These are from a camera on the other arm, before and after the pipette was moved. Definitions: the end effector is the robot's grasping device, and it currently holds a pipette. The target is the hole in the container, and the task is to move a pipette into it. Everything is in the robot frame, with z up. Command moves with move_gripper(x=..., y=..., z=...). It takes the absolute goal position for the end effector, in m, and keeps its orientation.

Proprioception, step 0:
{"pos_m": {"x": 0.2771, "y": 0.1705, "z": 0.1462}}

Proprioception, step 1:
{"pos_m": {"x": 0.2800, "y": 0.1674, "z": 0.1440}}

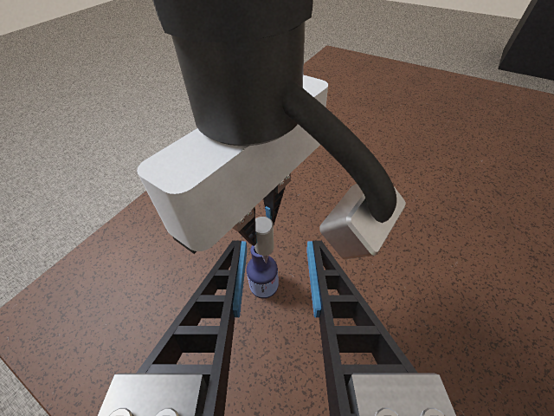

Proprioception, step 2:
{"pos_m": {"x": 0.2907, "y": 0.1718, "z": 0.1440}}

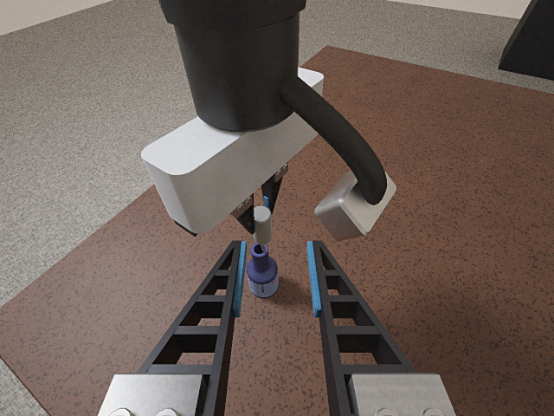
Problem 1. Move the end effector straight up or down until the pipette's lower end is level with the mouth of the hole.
move_gripper(x=0.2907, y=0.1718, z=0.1438)
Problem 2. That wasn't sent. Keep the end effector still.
move_gripper(x=0.2907, y=0.1718, z=0.1440)
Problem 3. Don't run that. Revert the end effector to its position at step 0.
move_gripper(x=0.2771, y=0.1705, z=0.1462)
